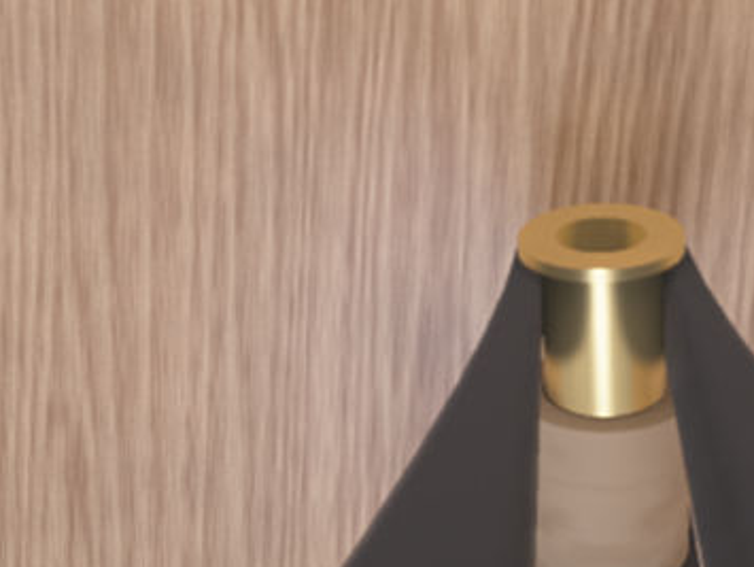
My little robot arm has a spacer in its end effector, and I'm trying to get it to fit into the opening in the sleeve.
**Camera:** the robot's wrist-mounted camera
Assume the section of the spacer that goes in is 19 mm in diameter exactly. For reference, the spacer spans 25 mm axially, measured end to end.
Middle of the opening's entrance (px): [602, 388]
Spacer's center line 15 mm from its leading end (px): [602, 297]
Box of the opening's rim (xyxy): [542, 361, 662, 417]
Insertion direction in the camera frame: [0.00, 0.98, 0.21]
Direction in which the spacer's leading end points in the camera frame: [0.04, 0.97, 0.26]
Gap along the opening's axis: 2 mm
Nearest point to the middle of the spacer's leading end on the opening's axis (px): [602, 375]
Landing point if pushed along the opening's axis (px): [605, 397]
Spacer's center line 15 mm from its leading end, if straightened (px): [606, 295]
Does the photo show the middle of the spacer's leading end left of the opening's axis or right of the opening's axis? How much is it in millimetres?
0 mm
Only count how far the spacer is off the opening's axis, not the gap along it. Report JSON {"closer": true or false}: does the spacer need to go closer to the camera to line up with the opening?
{"closer": false}
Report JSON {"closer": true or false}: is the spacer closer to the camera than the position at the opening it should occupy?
{"closer": true}
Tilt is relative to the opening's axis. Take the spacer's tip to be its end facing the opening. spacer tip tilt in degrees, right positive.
2
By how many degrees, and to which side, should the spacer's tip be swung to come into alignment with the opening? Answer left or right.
2 degrees, left
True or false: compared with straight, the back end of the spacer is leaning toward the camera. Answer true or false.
true
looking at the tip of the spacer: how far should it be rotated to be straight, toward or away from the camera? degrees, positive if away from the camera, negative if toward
-3°
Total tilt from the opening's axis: 3 deg
